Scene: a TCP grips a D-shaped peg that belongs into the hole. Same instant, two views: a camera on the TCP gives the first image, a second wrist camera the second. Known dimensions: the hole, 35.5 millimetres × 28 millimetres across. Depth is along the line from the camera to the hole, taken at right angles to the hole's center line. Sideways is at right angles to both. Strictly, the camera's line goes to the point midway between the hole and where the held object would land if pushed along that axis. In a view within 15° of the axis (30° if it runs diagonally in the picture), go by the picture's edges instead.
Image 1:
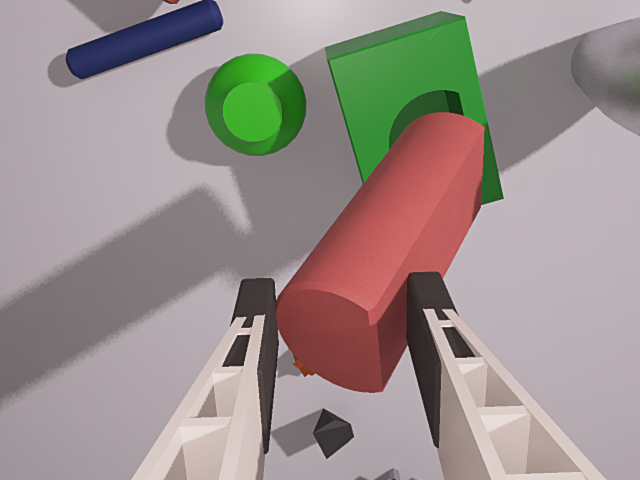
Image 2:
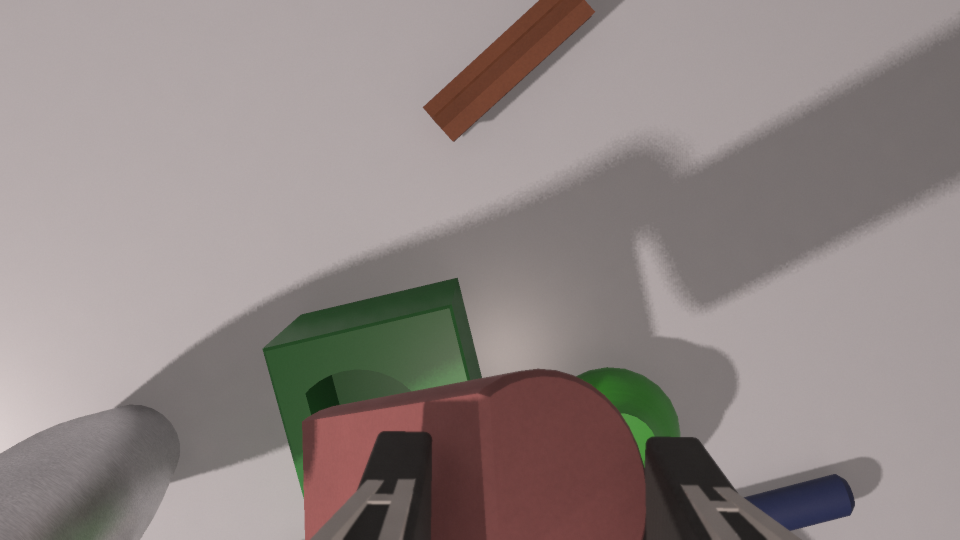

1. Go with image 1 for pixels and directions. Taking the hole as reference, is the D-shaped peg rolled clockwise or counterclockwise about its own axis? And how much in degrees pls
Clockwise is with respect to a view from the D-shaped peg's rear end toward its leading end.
15° clockwise
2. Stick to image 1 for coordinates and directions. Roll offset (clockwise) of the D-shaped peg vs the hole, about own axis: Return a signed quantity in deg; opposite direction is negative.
+15
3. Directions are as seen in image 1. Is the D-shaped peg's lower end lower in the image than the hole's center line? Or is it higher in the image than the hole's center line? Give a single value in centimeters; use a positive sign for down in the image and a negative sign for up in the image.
-0.05
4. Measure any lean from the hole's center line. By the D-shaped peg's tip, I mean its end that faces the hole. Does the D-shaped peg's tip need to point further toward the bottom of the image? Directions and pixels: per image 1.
Yes
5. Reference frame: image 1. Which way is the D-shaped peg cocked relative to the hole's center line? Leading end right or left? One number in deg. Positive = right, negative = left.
+28
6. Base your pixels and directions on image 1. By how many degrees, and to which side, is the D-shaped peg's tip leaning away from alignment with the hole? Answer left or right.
28 degrees, right
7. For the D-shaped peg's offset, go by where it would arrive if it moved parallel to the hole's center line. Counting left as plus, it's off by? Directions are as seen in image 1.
1.6 mm
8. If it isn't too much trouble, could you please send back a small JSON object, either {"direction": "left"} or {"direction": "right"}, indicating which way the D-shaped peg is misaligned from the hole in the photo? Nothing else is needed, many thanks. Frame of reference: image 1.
{"direction": "left"}
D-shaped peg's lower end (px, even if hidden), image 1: (451, 161)
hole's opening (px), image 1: (439, 141)
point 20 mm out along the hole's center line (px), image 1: (450, 154)
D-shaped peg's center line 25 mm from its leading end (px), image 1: (422, 208)
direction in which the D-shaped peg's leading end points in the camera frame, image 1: [0.46, -0.60, 0.65]
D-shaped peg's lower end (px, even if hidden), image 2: (347, 488)
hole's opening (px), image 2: (360, 439)
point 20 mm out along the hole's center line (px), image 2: (348, 468)
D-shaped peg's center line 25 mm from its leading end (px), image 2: (394, 489)
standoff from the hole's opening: 3.06 cm
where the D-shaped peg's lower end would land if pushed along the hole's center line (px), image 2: (366, 442)
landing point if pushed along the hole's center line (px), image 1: (435, 140)
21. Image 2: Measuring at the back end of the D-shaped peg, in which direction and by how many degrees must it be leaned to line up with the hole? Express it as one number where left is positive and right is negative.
+19°
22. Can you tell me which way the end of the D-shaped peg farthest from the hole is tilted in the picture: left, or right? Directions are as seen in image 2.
Right
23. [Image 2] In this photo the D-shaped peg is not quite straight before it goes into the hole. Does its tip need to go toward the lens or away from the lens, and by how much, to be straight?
Toward the lens, 30°
